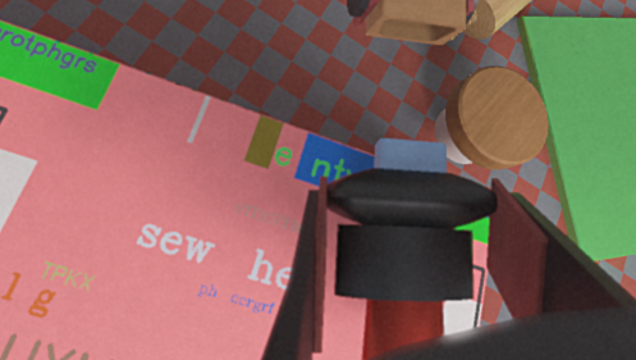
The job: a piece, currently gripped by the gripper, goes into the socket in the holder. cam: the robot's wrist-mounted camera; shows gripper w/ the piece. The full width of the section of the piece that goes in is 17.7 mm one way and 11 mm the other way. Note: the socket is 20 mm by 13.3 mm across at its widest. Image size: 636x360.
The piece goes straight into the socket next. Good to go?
Not yet. Shift the piece 1.3 mm right and 1.3 mm to the near side. Then slide it straight in.
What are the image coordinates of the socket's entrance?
(414, 31)
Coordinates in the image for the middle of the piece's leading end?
(407, 143)
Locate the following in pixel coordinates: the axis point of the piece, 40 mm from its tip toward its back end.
(404, 312)
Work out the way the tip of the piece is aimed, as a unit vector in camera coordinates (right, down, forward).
[0.05, -0.96, 0.27]
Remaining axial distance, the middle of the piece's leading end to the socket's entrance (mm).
30.0 mm
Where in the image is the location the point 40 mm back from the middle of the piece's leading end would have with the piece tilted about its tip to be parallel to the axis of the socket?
(404, 312)
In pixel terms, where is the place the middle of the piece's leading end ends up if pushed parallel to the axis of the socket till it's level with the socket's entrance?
(409, 32)
